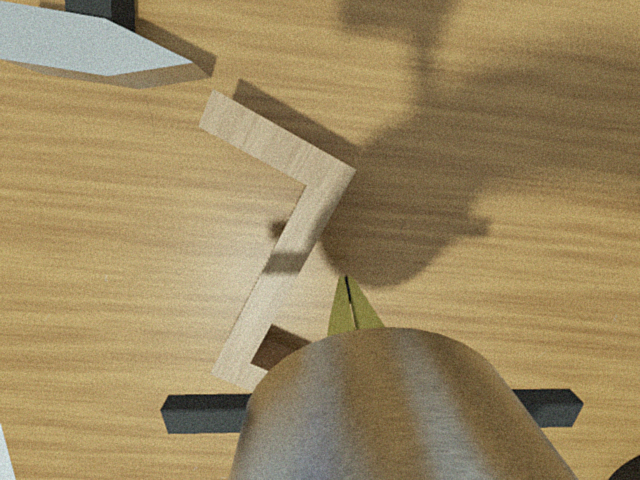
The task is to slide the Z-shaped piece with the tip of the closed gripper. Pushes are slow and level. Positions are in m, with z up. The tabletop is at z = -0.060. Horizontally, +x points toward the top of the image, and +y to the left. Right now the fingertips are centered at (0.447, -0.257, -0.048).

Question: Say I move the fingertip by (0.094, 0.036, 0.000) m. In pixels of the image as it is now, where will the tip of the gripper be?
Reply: (279, 106)

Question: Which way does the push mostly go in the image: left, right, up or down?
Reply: up

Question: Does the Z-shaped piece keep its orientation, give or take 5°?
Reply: No

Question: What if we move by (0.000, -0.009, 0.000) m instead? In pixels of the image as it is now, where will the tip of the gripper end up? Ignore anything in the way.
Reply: (360, 279)

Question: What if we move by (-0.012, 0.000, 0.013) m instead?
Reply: (346, 309)

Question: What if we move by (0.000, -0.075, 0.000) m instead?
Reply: (469, 278)
